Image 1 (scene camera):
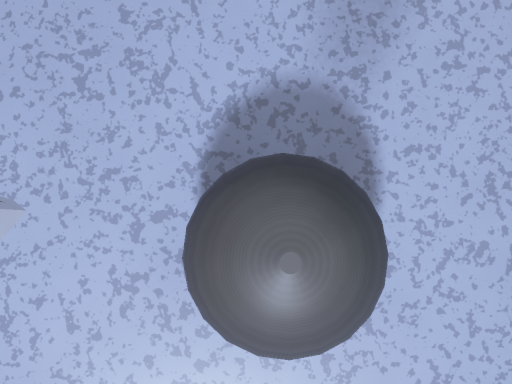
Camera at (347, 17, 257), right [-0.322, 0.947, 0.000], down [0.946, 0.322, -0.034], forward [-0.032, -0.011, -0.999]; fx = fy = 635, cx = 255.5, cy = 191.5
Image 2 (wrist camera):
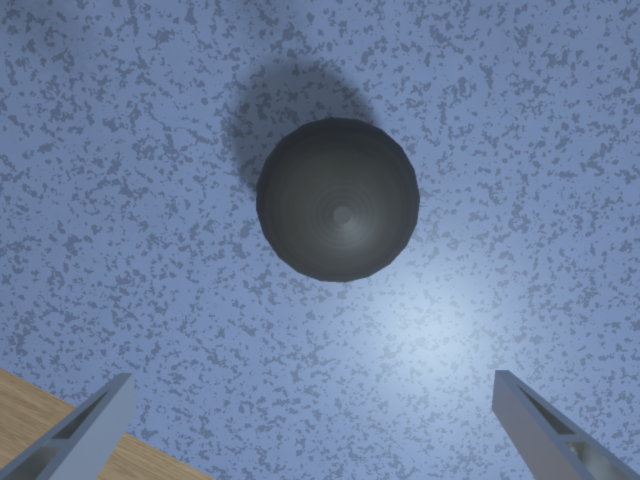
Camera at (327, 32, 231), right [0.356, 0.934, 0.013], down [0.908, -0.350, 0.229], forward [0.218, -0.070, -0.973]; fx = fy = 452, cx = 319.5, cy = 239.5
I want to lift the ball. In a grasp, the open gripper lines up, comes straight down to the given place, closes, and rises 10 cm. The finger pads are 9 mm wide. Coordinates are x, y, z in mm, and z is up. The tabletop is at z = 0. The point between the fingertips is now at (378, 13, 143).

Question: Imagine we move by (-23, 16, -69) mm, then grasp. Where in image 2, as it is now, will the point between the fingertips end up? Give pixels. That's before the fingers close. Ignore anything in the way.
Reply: (334, 213)

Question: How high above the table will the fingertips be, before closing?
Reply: 73 mm

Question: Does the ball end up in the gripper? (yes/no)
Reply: no

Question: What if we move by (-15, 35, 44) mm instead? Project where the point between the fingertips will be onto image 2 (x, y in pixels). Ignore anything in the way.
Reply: (561, 401)

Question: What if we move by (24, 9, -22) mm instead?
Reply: (375, 408)
